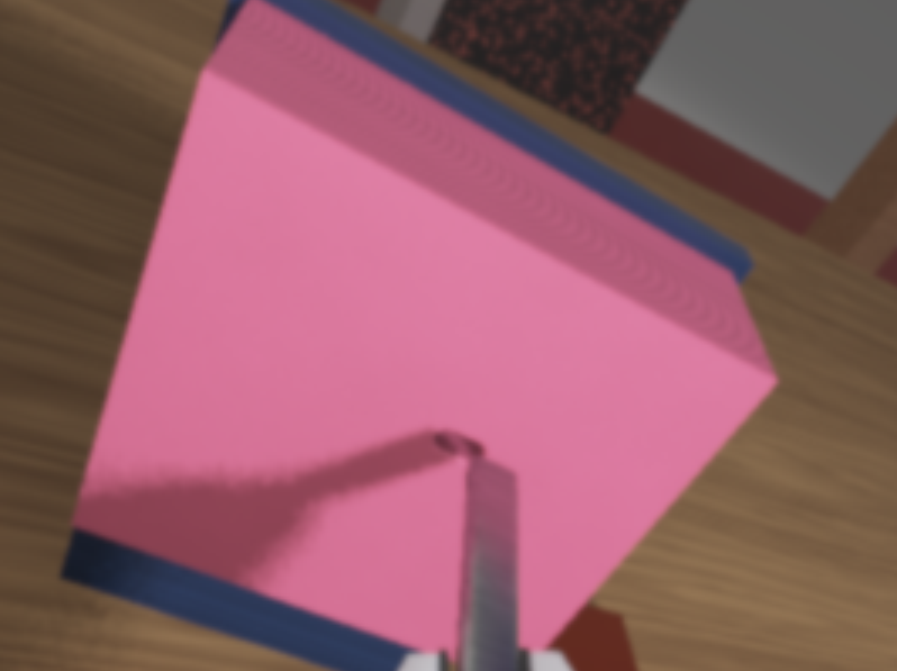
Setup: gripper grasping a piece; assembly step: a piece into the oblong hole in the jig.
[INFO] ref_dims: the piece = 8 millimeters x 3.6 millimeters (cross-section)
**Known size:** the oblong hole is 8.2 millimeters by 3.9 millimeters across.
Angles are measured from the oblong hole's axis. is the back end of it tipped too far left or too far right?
left
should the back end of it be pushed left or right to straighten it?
right
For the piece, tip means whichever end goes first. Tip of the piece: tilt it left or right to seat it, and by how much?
Left by 2°
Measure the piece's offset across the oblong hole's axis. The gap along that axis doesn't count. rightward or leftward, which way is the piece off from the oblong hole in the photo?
rightward
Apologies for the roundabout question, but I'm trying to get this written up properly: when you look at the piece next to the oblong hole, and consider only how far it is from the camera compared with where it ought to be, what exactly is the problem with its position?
It's too close to the camera
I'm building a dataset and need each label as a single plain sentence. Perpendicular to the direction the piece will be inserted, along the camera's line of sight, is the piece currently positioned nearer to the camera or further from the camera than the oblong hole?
It is positioned nearer to the camera.
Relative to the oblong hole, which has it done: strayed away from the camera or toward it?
toward
